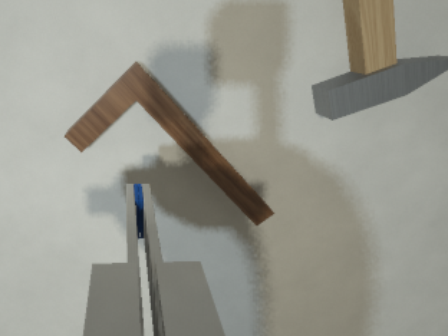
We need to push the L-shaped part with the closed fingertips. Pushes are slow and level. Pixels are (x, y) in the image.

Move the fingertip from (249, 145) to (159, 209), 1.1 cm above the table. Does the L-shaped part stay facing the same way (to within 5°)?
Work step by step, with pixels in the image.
In the image, it goes mostly left.
The center of mass is at (175, 141).
The push's line passes below the center of mass.
Pushing left, below the center of mass, turns it clockwise.
Answer: No
